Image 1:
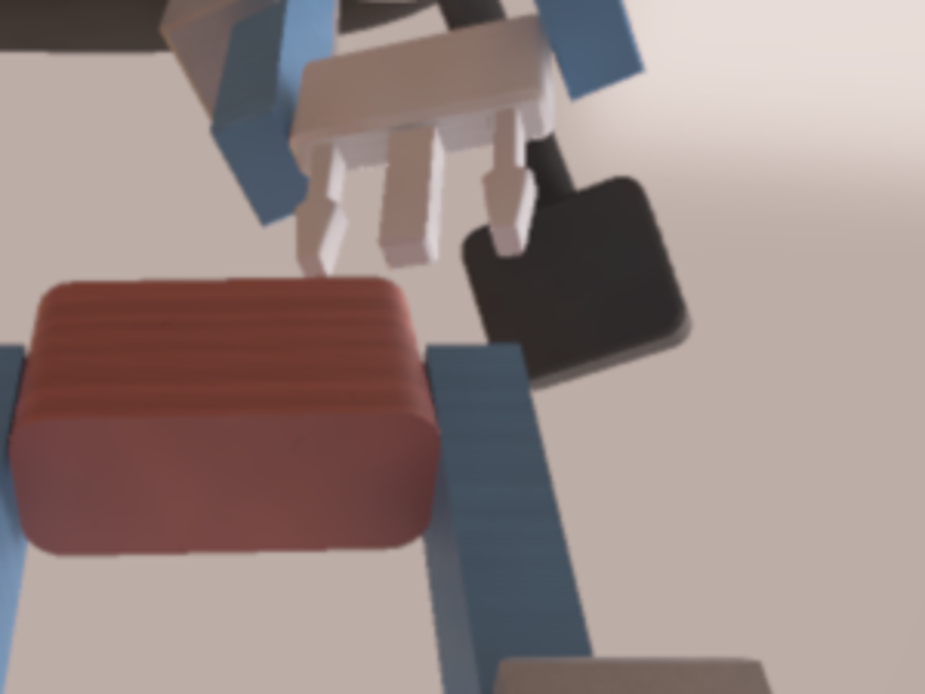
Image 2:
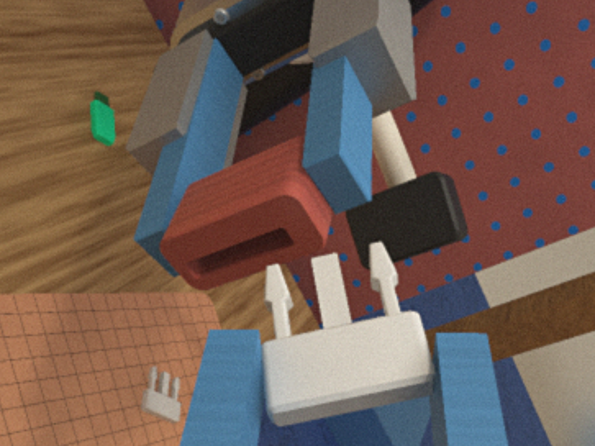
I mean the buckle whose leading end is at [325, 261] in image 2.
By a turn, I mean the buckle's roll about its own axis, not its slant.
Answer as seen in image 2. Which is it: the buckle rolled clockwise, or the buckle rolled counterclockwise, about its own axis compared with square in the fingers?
counterclockwise
